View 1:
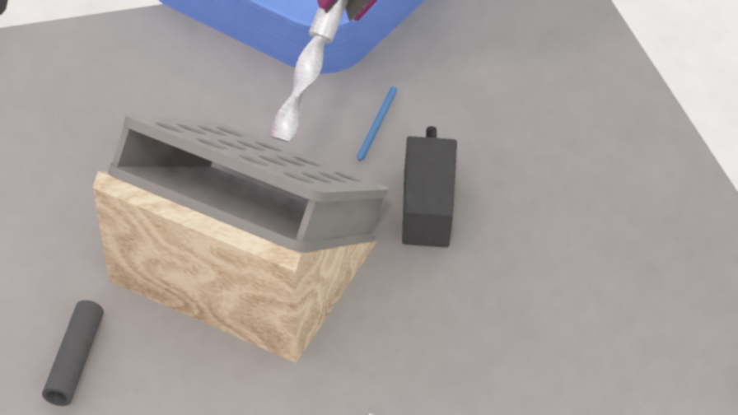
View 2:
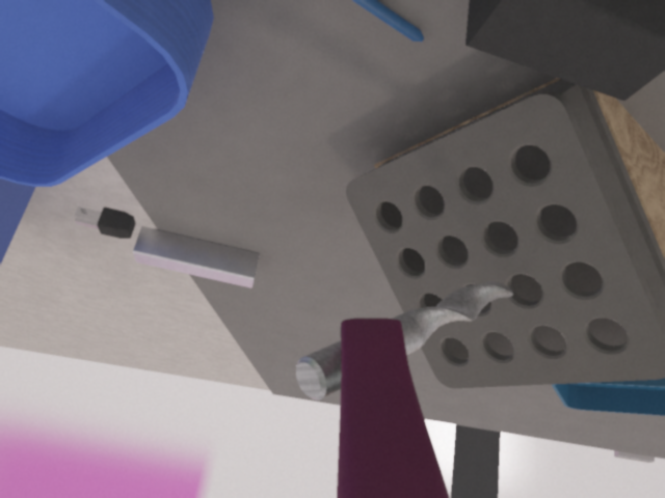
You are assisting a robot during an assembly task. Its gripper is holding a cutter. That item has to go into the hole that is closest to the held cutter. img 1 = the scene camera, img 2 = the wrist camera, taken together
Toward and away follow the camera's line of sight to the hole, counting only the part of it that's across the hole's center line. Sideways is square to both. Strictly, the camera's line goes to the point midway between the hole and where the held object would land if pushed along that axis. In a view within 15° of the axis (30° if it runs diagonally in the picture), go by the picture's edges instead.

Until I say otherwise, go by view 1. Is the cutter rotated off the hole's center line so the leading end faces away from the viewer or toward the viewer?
toward

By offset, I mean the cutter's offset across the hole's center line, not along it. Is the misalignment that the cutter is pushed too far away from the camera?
Yes

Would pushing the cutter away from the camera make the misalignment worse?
Yes

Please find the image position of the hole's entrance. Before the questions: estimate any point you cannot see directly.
(273, 161)

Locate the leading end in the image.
(280, 139)

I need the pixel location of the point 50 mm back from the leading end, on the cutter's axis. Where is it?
(319, 39)

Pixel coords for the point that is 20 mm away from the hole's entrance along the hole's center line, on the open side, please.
(287, 119)

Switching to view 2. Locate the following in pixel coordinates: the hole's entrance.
(523, 291)

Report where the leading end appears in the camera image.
(498, 289)

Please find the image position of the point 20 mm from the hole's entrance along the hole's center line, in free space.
(501, 317)

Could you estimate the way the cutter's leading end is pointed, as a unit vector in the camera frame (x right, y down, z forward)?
[0.73, -0.20, 0.65]

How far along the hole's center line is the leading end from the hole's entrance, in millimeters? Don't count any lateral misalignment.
10 mm

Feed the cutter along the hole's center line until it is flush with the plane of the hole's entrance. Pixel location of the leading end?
(509, 277)

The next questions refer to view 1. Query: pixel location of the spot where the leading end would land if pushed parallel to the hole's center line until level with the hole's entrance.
(273, 158)
